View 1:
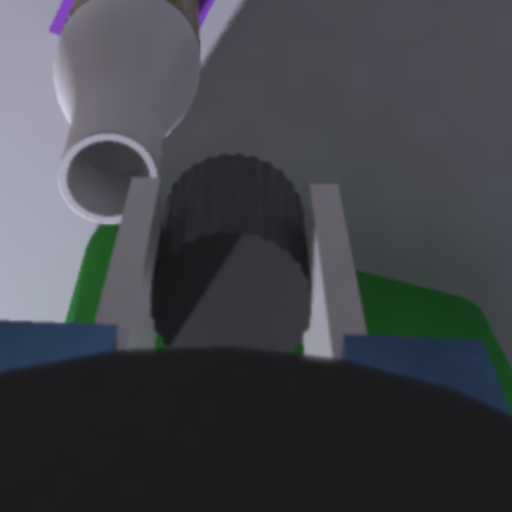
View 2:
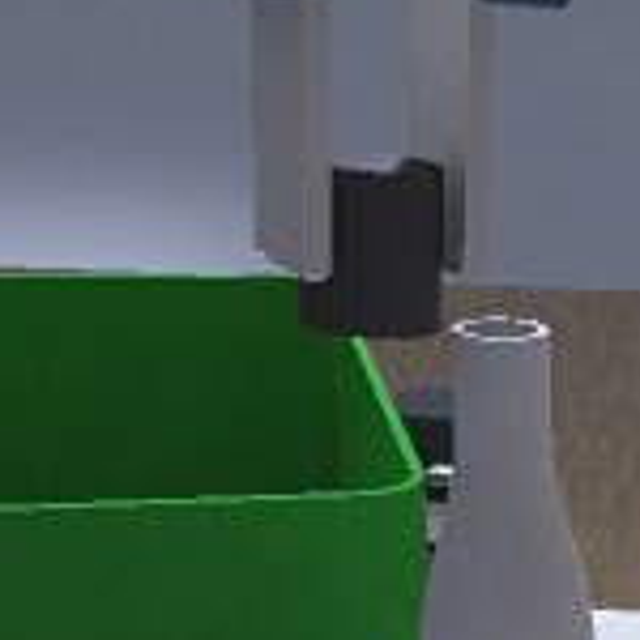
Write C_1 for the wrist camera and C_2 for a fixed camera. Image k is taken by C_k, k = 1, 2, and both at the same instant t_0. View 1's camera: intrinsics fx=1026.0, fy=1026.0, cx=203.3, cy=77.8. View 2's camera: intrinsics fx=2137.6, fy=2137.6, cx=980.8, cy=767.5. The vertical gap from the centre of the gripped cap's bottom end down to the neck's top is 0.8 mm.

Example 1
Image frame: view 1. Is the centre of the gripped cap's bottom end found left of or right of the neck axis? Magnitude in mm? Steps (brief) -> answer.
Leading end at (233, 217), neck at (108, 179)
Gap along the axis ≈ 0.8 mm
Pushed straight on, it lands at (233, 215)
Its miss has a component of 125.9 px right
Scale that way ≈ 6.59 px/mm
Offset = 125.9 / 6.59 = 19.1 mm
Answer: 19.1 mm right
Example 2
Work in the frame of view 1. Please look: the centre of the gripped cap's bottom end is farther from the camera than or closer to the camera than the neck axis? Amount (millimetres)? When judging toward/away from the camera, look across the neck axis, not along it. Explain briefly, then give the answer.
View 1: leading end at (233, 217), neck at (108, 179)
View 2: leading end at (371, 324), neck at (500, 328)
Let g be the gap along the axis, d the offset away from view 1's camera, and s the offset to the right in view 1
s ≈ 19.1 mm
In view 1 it looks 2.8 mm out along the axis: 0.42 g + 0.9 d - 0.13 s = 2.8
In view 2 it looks 0.3 mm out along the axis: 0.97 g + 0.21 d - 0.09 s = 0.3
Solving: g = 0.9 mm, d = 5.4 mm
Answer: 5.4 mm farther
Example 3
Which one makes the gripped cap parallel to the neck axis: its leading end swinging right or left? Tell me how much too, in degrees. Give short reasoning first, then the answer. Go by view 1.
Leading end at (233, 217)
20 mm back along its center line: (231, 285)
If it were straight, that would be at (240, 285)
The difference has a component of 8.9 px left
At about 7.47 px/mm, that's 8.9 / 7.47 = 1.2 mm
Its rear end leans asin(1.2 / 20) = 3° that way, so its leading end points right
Answer: 3° left
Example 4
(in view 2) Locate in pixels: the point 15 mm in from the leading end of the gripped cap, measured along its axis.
(372, 227)
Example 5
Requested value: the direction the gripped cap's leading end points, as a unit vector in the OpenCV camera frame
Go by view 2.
[-0.11, 0.92, 0.37]
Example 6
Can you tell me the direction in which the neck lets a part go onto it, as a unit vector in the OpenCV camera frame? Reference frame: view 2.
[-0.07, 0.91, 0.41]
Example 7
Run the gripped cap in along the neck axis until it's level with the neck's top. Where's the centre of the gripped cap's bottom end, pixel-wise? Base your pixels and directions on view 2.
(371, 329)
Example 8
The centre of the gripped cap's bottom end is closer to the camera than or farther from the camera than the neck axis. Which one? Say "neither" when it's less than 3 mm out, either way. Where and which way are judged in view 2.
neither
